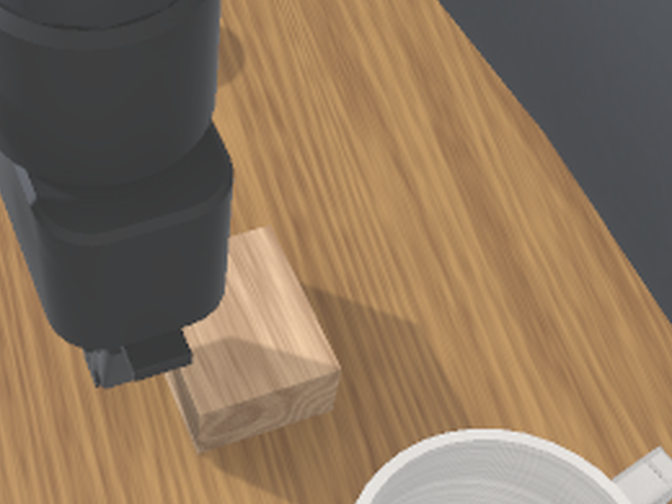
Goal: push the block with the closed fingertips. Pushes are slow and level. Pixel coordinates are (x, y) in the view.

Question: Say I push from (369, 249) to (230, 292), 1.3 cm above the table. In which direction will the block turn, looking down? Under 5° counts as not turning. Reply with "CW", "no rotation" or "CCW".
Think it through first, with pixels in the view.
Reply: In the view, it goes mostly left.
The center of mass is at (234, 337).
The push's line passes above the center of mass.
Pushing left, above the center of mass, turns it counterclockwise.
Answer: CCW
